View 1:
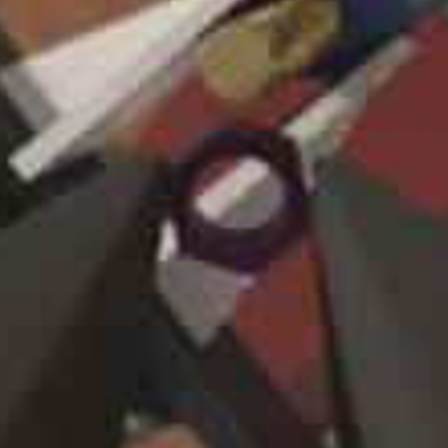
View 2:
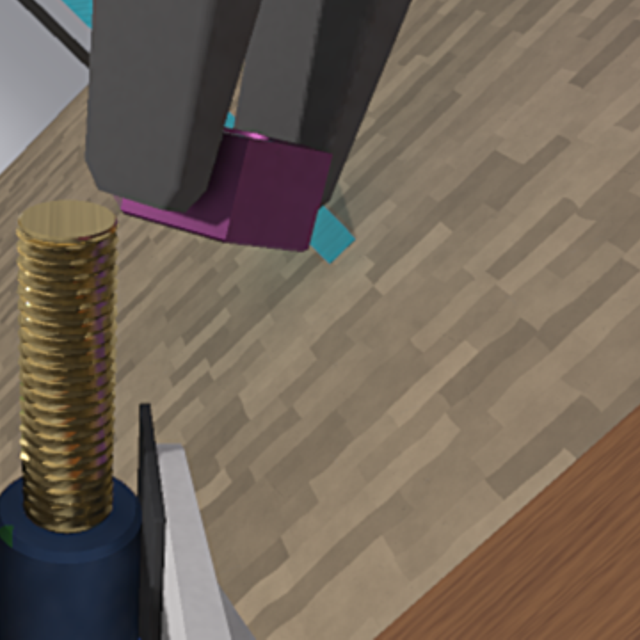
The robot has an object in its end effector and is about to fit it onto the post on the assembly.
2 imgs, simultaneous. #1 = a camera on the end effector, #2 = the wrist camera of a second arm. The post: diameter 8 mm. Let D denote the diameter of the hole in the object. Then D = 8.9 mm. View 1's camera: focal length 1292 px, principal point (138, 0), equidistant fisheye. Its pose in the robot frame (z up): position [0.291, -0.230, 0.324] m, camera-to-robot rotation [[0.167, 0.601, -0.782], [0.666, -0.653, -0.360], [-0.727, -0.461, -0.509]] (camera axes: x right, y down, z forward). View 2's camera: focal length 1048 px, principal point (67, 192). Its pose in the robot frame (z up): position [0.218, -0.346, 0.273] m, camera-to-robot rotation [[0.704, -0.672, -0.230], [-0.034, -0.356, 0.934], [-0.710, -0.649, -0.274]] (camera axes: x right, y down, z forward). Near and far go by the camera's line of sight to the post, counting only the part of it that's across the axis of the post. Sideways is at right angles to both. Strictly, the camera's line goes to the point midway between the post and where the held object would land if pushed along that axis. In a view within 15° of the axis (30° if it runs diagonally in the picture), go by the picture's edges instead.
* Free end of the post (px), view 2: (67, 217)
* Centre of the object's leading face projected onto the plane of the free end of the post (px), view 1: (246, 180)
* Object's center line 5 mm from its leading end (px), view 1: (238, 199)
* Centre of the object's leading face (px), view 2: (205, 225)
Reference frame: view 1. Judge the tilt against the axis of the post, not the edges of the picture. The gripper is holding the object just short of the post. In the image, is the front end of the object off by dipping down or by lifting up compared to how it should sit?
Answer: up
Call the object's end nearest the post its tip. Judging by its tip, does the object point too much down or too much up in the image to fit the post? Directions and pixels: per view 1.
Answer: up
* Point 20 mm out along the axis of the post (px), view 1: (154, 100)
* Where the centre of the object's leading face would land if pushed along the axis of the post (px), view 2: (203, 255)
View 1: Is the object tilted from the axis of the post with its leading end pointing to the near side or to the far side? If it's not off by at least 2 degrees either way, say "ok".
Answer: Far side
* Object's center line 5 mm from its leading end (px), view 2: (221, 155)
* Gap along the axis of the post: 2 mm
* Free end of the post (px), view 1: (235, 63)
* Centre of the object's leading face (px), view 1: (238, 185)
